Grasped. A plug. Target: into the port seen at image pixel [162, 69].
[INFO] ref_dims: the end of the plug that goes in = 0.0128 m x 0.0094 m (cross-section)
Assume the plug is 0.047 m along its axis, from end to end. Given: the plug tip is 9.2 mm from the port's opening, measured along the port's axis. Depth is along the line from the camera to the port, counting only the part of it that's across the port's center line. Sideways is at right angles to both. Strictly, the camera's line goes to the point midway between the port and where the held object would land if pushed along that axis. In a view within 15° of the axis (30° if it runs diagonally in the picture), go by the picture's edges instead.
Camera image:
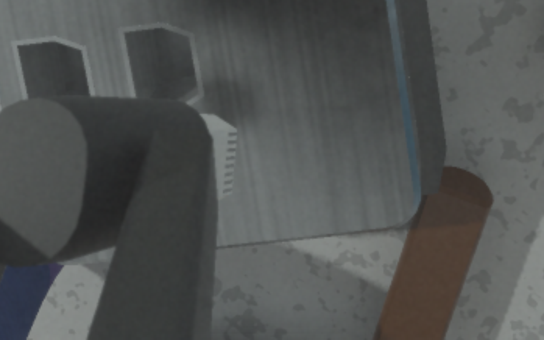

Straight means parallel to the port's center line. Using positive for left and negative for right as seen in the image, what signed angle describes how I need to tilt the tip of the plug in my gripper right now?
20°
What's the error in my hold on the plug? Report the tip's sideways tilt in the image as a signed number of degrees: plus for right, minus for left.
20°
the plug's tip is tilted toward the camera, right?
no
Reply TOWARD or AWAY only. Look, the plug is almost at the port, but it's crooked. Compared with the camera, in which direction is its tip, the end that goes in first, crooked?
AWAY
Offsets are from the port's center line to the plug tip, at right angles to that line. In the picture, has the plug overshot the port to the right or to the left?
It has overshot to the right.
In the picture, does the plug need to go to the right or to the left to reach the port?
It needs to go to the left.
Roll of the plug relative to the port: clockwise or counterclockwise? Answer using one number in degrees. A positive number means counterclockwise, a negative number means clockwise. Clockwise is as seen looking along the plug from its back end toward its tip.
-8
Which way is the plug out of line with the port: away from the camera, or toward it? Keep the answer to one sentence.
It is out of line away from the camera.
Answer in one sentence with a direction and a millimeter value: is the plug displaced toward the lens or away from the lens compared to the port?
It is displaced 4.6 mm away from the lens.
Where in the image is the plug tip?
[204, 159]
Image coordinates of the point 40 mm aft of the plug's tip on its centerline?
[65, 176]
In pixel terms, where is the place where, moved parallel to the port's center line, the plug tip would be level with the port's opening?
[217, 132]
